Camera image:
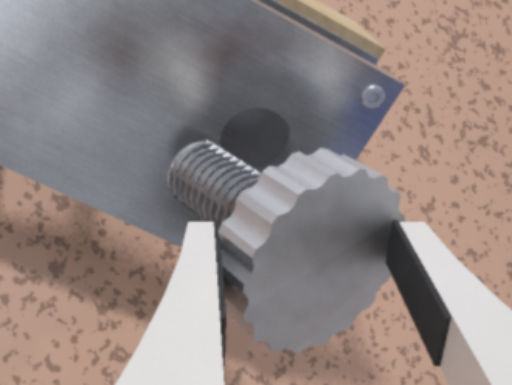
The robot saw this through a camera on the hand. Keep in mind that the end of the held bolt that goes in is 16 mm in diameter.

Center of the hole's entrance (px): (256, 144)
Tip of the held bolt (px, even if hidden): (195, 171)
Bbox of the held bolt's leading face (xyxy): [168, 142, 221, 199]
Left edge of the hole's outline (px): (219, 149)
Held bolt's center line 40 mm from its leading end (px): (303, 248)
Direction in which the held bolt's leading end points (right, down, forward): [-0.51, -0.46, 0.73]
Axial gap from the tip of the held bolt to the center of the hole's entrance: 5.7 mm
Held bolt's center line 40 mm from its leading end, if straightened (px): (197, 251)

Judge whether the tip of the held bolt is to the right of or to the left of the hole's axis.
Left

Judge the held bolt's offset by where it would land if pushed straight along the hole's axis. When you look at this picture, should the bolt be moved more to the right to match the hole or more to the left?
right

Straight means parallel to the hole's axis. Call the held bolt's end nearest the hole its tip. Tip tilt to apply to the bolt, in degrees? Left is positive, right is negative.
-30°

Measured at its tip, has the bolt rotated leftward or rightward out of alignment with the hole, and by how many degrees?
Leftward, 30°

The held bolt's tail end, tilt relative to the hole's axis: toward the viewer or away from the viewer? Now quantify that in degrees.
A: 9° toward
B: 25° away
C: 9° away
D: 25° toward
C

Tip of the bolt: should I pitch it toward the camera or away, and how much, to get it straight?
Away, 9°

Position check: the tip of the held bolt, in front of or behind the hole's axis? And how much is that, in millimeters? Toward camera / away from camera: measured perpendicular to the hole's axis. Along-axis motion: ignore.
Behind, 2.6 mm

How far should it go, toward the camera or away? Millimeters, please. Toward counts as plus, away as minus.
+2.6 mm
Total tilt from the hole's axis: 31°
